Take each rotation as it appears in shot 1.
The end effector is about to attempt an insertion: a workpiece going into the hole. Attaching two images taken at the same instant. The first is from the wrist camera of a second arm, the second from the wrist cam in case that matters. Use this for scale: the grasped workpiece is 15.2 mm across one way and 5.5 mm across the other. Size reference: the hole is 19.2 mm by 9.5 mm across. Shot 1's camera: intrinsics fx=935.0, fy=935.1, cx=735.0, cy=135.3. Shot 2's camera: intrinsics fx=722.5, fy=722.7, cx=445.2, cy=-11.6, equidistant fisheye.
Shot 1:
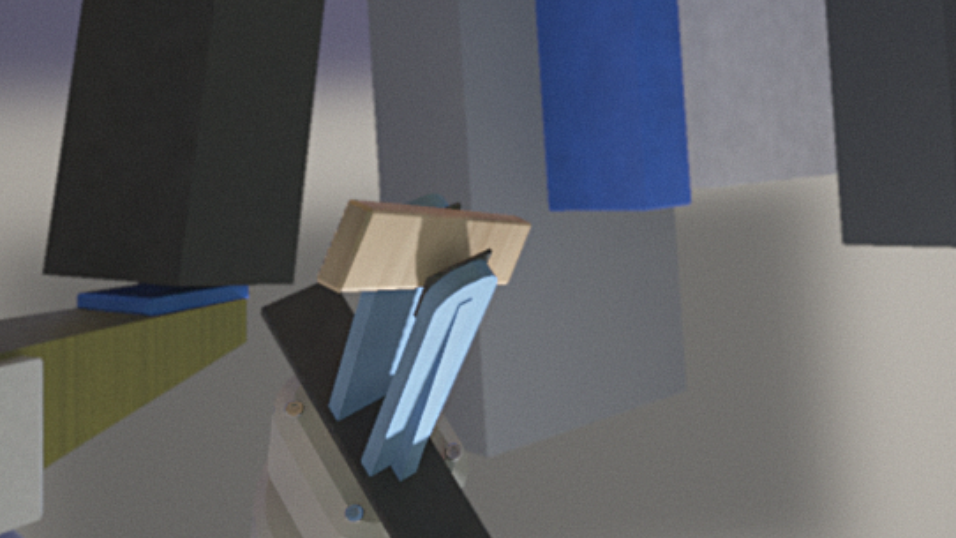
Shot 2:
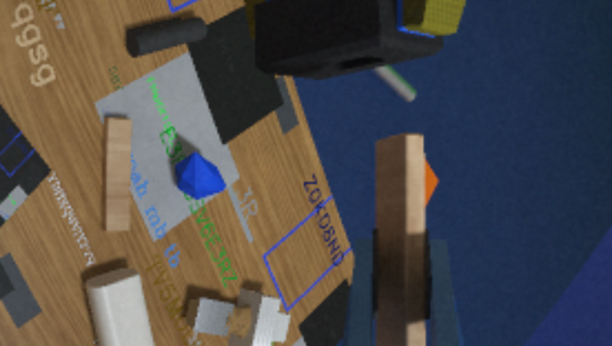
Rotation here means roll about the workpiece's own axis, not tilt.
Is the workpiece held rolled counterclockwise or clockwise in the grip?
counterclockwise
